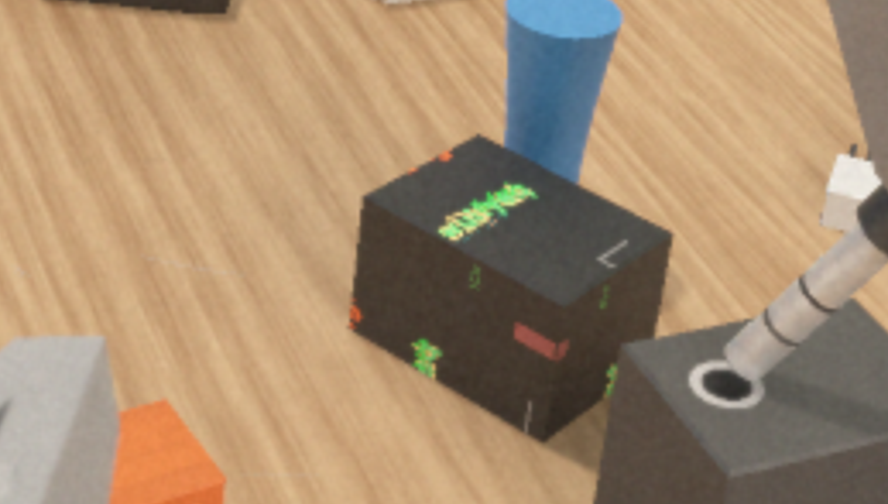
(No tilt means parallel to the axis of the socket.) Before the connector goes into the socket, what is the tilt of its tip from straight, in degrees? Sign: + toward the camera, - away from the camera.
-3°
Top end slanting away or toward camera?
toward
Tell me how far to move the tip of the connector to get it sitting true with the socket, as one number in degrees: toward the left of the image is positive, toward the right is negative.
-30°
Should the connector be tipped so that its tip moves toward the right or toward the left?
Its tip should move toward the right.
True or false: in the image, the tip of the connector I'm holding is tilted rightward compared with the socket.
False
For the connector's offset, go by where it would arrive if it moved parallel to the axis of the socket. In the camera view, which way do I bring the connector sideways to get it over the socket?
To the left
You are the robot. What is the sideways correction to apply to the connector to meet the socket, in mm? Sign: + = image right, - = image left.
-1 mm
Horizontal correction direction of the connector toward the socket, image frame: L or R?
L
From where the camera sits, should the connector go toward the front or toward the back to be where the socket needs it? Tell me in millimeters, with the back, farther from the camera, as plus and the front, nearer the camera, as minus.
-3 mm
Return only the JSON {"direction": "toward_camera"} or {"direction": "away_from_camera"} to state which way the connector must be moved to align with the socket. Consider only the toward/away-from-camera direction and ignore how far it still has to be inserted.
{"direction": "toward_camera"}
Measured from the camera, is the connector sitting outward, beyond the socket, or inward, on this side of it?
Outward
